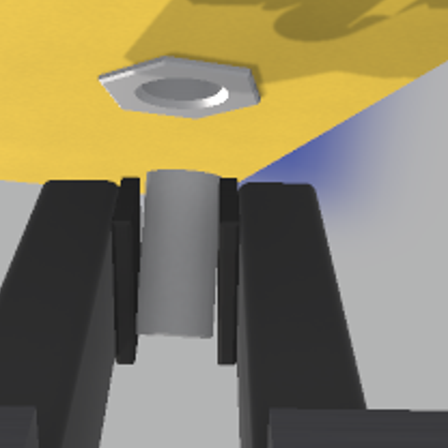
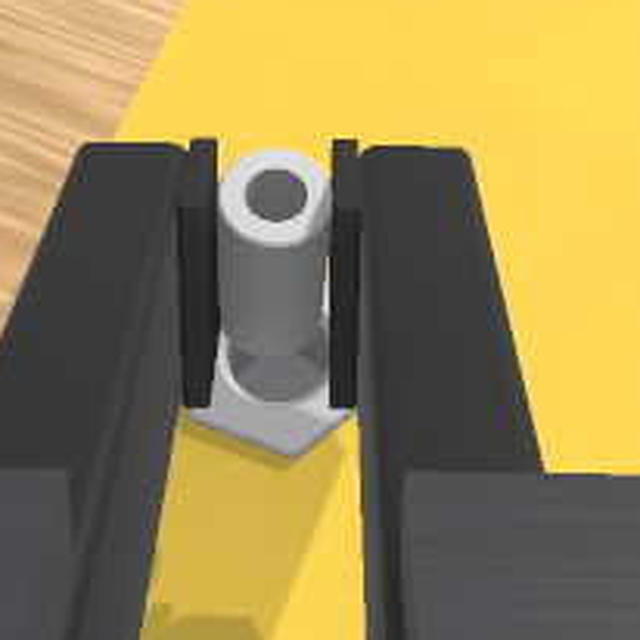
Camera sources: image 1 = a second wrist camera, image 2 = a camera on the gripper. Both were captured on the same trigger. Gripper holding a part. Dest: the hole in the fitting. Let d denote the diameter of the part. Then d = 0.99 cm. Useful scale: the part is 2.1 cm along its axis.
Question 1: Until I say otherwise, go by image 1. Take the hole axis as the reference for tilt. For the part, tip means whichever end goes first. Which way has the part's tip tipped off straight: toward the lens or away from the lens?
Toward the lens, by 4.9°.
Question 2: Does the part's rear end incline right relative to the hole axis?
no
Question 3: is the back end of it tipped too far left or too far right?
left
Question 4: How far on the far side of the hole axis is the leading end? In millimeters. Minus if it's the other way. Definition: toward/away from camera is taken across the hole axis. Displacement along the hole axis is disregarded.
-0.6
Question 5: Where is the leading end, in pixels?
(184, 176)
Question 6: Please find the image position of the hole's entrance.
(181, 94)
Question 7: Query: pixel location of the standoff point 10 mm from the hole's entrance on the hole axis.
(180, 166)
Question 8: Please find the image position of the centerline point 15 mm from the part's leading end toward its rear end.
(176, 290)
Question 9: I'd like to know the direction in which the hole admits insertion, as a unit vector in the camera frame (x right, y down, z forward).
[0.01, -0.97, 0.23]
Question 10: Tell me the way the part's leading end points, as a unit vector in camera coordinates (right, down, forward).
[0.06, -0.99, 0.15]
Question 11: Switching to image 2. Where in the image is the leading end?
(270, 311)
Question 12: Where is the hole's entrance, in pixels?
(278, 349)
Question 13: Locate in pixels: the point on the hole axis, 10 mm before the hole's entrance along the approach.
(276, 312)
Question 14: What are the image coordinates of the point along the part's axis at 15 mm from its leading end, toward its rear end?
(274, 230)
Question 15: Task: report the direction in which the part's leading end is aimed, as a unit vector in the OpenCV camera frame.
[-0.07, 0.56, 0.83]
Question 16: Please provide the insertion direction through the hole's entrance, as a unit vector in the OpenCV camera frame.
[-0.02, 0.49, 0.87]
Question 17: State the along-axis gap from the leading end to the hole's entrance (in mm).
11.5
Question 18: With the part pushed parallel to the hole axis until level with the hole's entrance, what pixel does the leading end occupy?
(272, 354)
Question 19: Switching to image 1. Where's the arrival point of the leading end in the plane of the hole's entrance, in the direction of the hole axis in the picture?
(185, 93)
